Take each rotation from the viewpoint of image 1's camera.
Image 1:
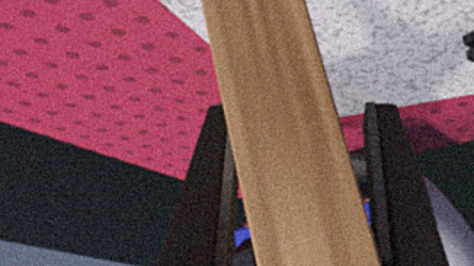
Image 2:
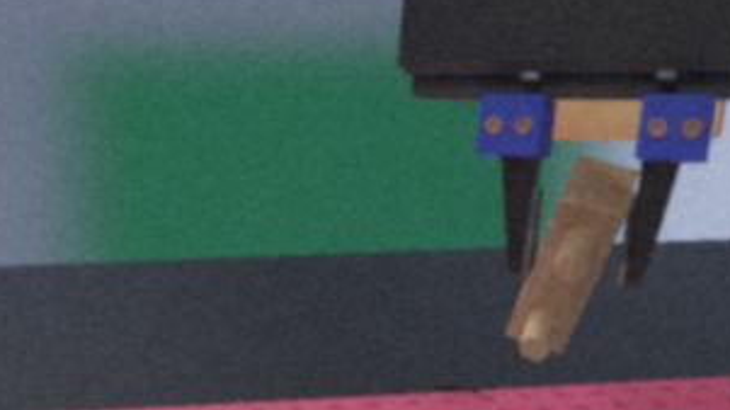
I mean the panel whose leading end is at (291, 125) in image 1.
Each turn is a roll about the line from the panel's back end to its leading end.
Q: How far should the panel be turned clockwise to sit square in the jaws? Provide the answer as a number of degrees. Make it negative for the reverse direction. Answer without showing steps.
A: 16
